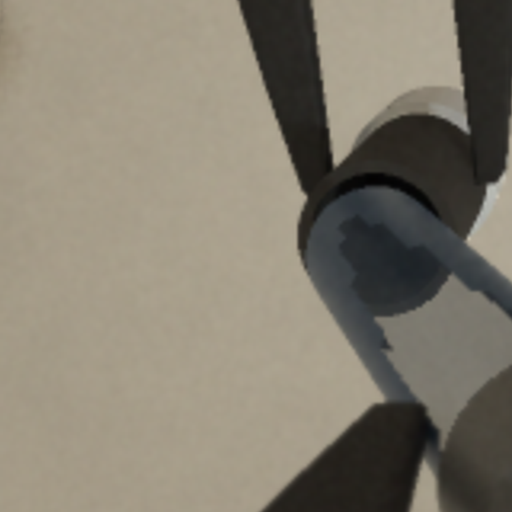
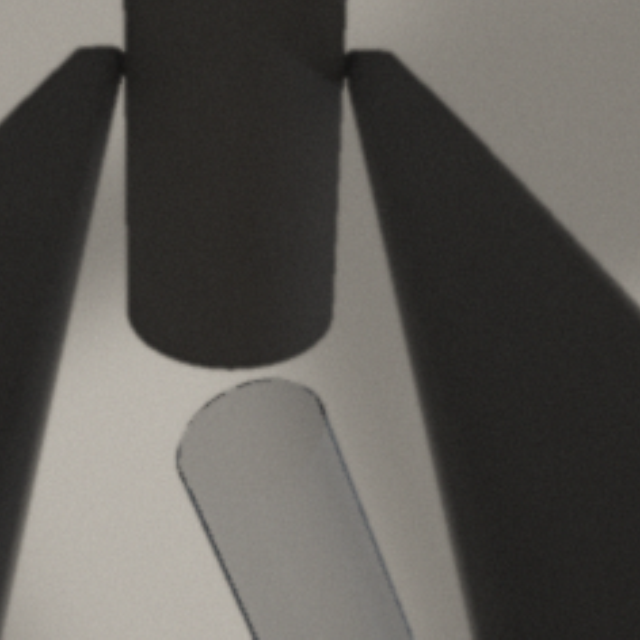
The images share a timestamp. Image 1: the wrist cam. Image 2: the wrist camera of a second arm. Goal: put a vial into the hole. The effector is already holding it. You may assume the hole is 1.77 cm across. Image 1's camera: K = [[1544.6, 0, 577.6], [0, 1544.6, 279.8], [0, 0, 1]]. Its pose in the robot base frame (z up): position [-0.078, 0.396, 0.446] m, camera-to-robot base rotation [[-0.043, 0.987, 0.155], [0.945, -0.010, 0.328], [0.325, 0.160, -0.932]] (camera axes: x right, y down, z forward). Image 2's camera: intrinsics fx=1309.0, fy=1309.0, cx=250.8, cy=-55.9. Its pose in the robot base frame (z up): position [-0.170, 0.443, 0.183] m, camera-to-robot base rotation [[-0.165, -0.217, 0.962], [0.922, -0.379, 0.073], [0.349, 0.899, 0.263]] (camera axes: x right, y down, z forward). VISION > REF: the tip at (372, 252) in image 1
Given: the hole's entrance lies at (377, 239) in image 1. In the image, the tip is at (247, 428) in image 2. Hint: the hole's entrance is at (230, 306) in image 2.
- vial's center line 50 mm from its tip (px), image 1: (473, 368)
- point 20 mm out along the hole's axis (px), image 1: (349, 277)
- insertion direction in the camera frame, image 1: [0.04, -0.25, 0.97]
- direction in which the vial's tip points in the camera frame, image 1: [-0.31, -0.23, 0.92]
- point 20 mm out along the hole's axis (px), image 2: (227, 470)
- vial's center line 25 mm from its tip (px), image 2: (321, 604)
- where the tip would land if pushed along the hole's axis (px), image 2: (249, 314)
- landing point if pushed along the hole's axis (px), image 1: (390, 228)

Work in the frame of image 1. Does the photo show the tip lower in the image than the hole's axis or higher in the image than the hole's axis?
higher

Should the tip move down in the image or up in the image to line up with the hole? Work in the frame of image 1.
down

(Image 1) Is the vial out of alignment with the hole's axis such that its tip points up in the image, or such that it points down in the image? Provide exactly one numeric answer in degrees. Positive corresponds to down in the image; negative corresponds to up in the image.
1

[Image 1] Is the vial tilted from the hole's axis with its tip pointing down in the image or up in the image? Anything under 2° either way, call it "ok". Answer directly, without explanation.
ok

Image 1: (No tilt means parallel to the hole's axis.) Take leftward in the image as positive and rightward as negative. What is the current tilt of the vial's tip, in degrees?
20°

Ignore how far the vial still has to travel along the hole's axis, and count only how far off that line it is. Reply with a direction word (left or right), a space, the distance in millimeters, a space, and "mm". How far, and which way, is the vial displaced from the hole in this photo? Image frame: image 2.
right 1.9 mm

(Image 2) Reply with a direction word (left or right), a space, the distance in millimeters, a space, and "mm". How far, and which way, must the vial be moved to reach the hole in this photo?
left 1.9 mm
